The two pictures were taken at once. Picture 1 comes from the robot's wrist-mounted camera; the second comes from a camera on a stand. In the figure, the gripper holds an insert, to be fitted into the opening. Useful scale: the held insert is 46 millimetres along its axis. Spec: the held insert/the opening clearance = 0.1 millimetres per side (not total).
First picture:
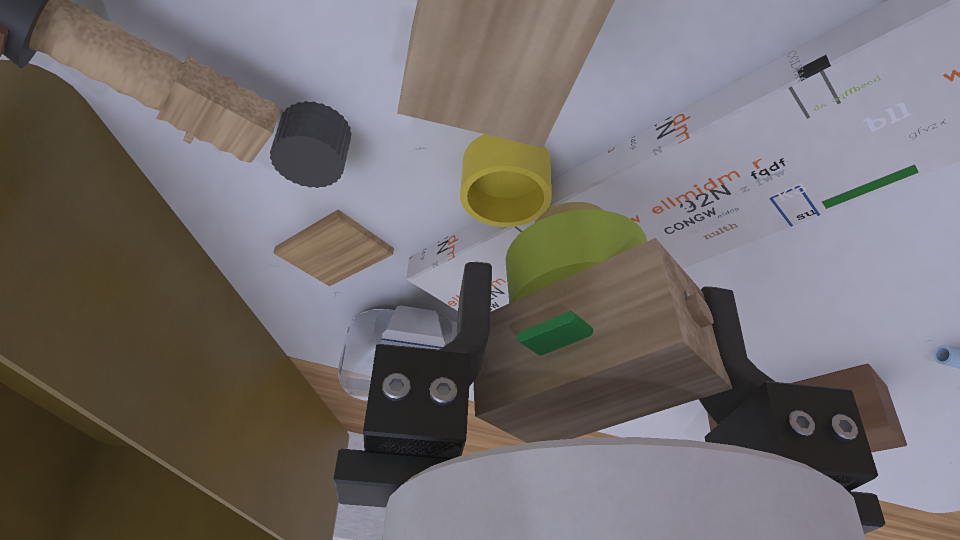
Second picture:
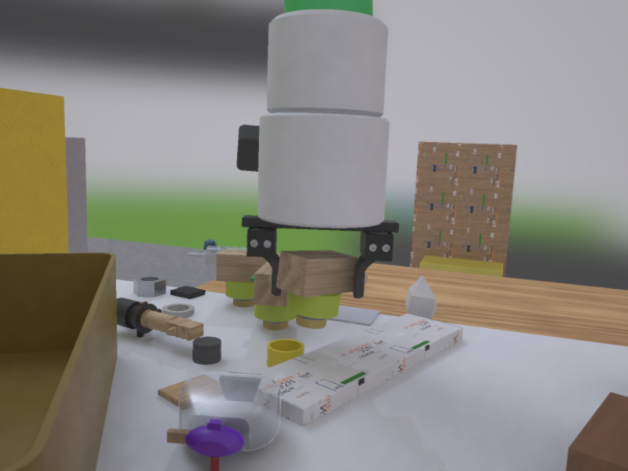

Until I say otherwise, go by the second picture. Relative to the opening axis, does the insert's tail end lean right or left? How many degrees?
Right, 5°
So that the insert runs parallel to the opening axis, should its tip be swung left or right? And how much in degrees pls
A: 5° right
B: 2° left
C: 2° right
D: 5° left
A
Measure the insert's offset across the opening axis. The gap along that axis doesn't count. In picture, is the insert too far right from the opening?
Yes
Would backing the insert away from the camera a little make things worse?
Yes
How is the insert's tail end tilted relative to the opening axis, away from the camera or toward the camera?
Away
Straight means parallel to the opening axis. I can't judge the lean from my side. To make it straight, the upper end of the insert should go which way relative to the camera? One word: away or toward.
toward
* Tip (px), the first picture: (571, 228)
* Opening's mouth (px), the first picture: (505, 198)
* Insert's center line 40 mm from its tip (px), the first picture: (596, 375)
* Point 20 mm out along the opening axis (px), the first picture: (503, 260)
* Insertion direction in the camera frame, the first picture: [0.04, -0.82, 0.57]
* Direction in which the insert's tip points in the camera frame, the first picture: [-0.05, -0.81, 0.59]
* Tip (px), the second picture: (310, 324)
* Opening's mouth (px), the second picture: (285, 345)
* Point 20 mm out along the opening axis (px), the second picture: (286, 315)
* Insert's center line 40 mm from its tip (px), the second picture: (318, 263)
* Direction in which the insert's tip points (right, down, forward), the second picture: [-0.13, 0.99, 0.12]
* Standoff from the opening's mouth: 1.25 cm
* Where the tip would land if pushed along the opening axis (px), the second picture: (309, 342)
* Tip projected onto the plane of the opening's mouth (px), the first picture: (569, 189)
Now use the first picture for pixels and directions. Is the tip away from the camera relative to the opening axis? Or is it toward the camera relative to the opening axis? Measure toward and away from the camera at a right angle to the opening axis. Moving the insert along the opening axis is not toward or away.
Toward
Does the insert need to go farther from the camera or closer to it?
Farther from the camera, by 2.6 mm.
